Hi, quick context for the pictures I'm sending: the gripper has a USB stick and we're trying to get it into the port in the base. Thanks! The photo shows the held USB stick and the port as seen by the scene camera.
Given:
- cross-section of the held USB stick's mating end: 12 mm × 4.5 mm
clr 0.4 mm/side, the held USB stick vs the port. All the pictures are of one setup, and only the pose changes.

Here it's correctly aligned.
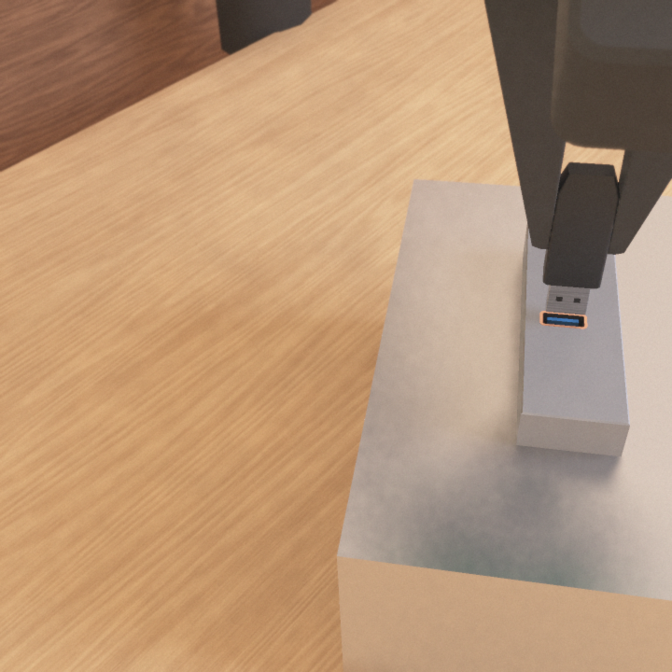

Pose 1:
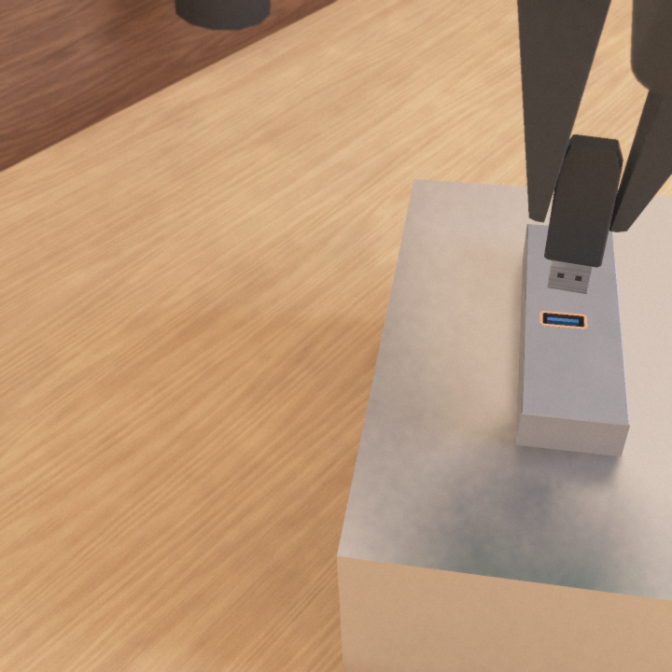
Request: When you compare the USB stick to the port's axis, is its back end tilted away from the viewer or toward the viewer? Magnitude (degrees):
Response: 0°
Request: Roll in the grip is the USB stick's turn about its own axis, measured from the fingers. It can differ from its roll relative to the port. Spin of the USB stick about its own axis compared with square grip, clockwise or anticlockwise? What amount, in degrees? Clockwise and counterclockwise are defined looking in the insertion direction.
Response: 10° clockwise
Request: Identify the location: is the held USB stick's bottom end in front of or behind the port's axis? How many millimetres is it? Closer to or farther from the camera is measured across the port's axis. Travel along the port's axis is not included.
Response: 2.5 mm behind
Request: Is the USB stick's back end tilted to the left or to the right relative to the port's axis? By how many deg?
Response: 0°
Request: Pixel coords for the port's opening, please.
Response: (563, 319)
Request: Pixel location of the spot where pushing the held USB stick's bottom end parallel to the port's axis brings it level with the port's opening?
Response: (562, 314)
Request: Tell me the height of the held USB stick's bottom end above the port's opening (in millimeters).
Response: 11.1

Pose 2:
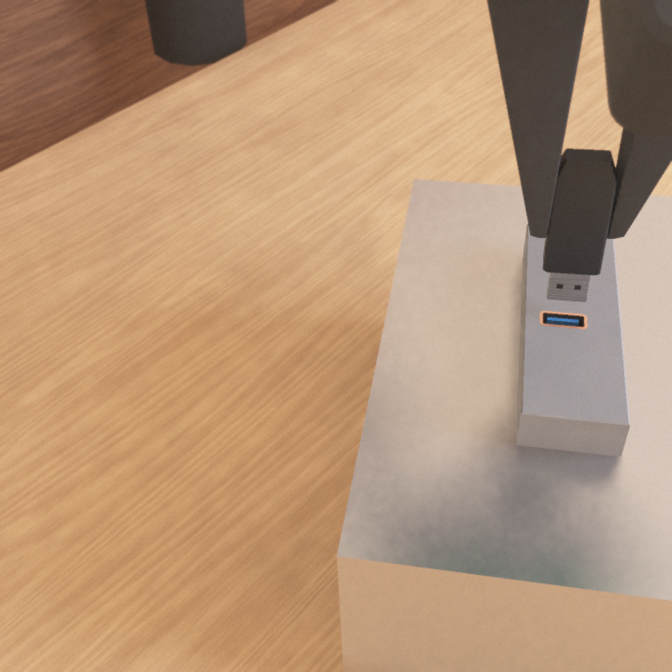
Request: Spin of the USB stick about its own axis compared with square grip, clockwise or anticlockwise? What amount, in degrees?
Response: 7° clockwise
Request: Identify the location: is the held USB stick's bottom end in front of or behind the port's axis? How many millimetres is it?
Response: 3.0 mm behind
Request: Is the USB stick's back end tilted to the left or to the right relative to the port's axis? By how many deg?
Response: 1° left
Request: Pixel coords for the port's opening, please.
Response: (563, 319)
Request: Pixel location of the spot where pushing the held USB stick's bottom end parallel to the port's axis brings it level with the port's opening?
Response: (563, 313)
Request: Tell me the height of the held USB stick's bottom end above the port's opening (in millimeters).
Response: 6.9

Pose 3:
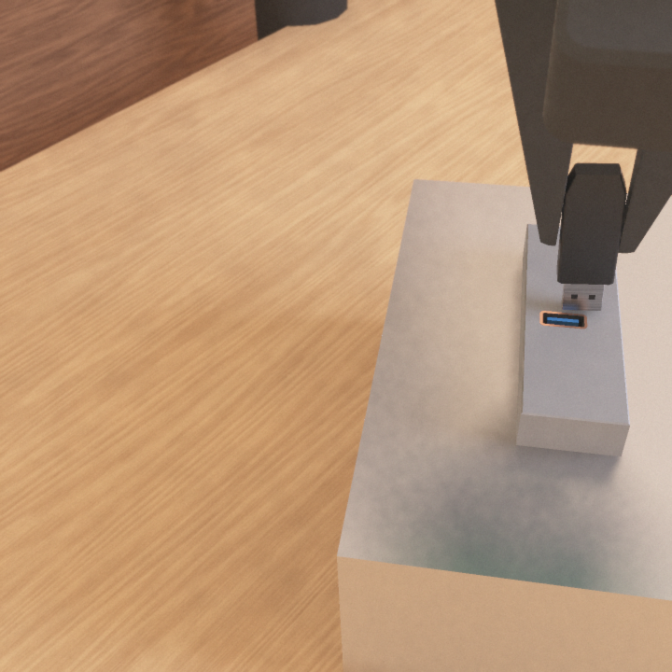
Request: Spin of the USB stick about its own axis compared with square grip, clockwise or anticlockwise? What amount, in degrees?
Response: 4° anticlockwise
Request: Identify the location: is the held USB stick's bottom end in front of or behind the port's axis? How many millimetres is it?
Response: 6.8 mm behind
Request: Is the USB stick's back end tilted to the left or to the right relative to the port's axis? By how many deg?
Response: 3° left
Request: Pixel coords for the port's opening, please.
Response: (563, 319)
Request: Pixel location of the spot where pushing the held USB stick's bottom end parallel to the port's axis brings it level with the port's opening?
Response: (580, 308)
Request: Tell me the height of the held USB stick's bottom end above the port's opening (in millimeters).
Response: 1.0

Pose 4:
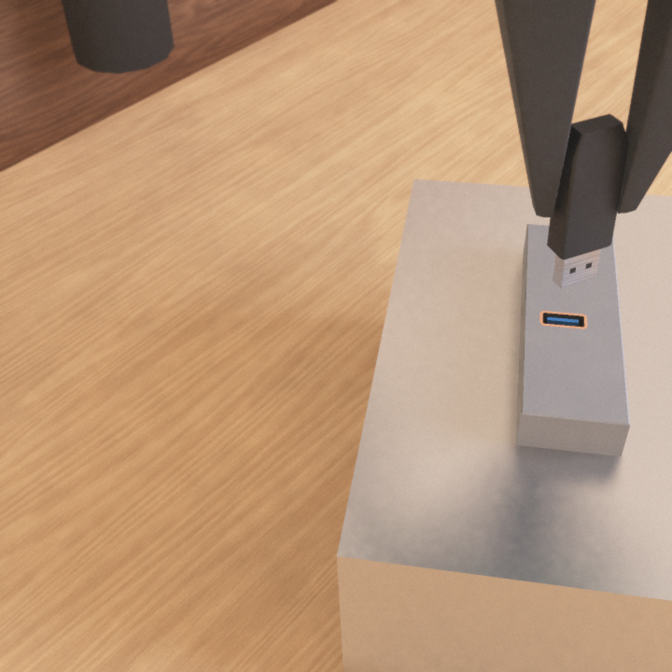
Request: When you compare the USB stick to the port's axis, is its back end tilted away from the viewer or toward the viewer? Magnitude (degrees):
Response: 1° away
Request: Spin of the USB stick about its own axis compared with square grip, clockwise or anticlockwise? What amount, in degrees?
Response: 19° anticlockwise
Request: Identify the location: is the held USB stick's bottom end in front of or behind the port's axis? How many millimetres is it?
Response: 5.5 mm in front
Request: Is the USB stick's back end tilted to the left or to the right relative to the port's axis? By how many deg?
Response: 2° left
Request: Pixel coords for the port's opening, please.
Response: (563, 319)
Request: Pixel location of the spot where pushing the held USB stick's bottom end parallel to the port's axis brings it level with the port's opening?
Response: (564, 331)
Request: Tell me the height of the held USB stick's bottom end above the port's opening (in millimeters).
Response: 20.6

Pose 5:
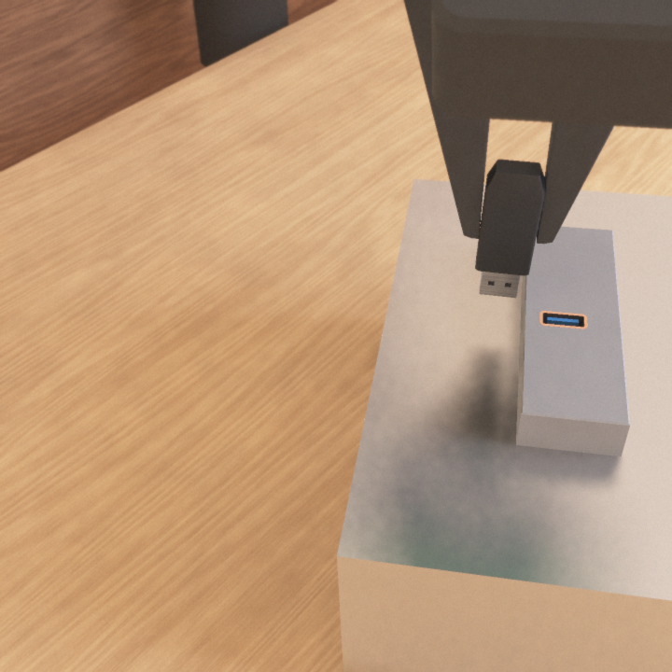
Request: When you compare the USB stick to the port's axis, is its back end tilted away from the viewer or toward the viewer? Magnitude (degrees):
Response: 6° toward
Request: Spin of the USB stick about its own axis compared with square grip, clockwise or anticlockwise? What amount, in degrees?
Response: 0°
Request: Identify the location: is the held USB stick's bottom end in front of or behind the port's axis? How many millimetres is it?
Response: 8.4 mm behind
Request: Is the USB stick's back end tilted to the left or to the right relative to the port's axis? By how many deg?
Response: 2° right
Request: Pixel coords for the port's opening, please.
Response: (563, 319)
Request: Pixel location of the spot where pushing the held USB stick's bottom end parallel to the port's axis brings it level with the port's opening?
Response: (497, 293)
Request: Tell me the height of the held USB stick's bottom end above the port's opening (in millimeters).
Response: 0.9

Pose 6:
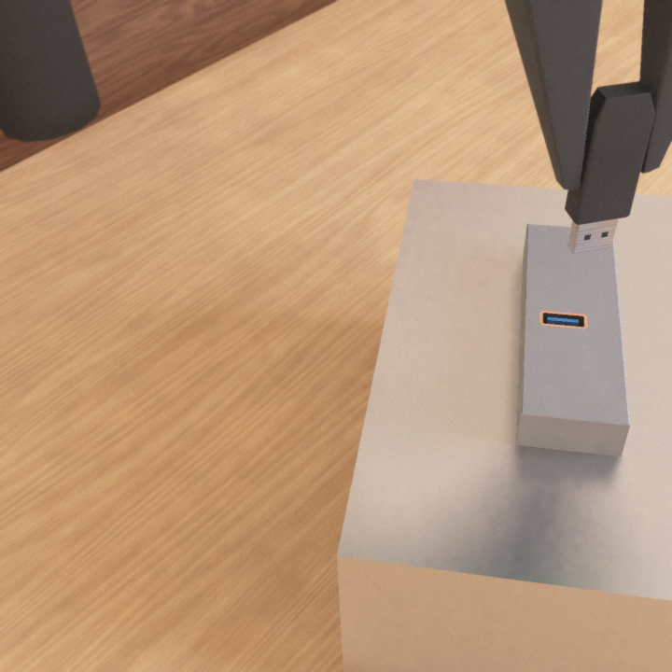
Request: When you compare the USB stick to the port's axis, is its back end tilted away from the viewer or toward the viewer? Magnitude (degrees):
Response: 0°
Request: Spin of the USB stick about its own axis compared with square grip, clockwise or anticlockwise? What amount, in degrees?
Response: 0°
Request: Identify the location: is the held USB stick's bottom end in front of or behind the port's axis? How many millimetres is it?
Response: 1.9 mm behind
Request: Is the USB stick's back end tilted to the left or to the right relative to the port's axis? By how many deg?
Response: 1° right
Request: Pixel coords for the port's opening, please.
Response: (563, 319)
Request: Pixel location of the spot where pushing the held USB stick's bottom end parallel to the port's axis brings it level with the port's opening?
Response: (575, 318)
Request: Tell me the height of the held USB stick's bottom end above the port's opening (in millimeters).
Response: 27.5
